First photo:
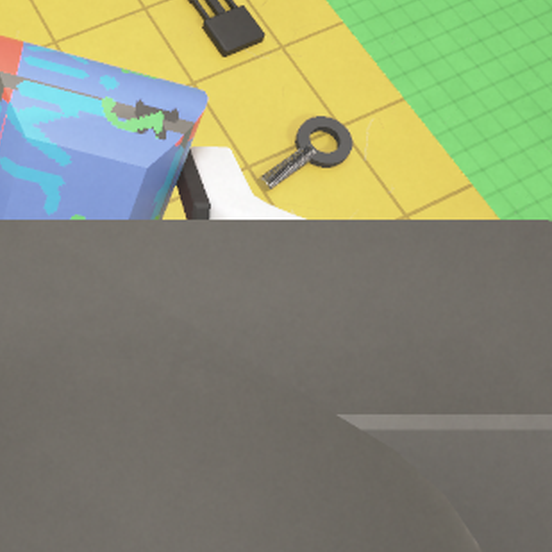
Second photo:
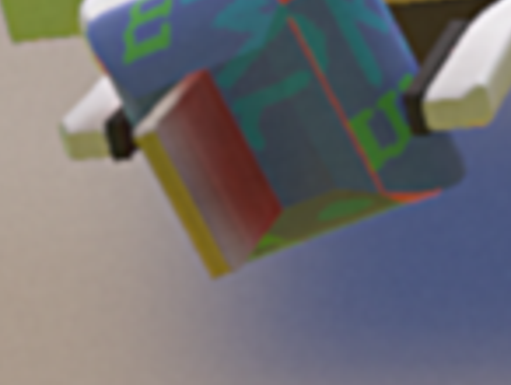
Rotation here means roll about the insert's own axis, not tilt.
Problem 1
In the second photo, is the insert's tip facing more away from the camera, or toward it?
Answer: Toward
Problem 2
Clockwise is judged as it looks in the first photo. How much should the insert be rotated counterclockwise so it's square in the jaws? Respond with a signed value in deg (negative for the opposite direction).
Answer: 16
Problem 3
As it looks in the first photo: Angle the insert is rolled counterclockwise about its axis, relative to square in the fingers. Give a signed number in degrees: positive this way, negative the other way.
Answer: -16
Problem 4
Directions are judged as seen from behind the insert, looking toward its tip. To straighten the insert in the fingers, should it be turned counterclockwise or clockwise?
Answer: Counterclockwise
